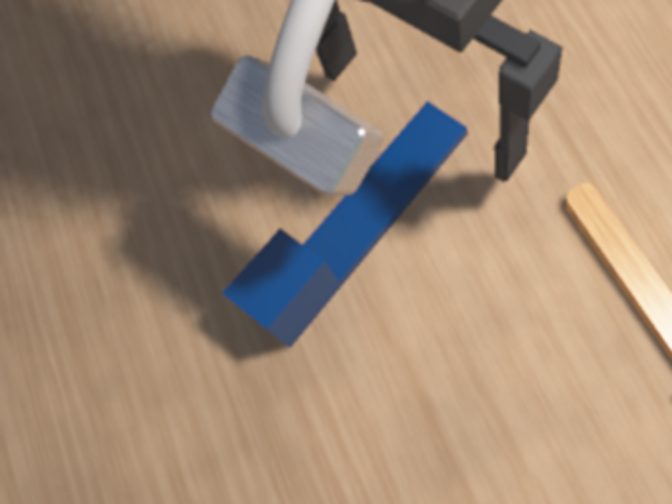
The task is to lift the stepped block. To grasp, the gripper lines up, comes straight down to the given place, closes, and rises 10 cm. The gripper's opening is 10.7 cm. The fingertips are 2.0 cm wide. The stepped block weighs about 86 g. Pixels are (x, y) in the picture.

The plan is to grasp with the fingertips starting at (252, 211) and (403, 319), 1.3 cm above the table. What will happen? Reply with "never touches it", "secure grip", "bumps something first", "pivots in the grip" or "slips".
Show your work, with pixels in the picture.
Way in: clear.
The fingers overlap it by 3.5 cm from their tips.
Width at the pads: 2.9 cm
Once gripped, the pads press on it head-on.
Weight: about 86 g
Center of mass: (323, 252), 0.8 cm horizontally from the middle of where it's gripped
The pads can hold that.
Answer: secure grip
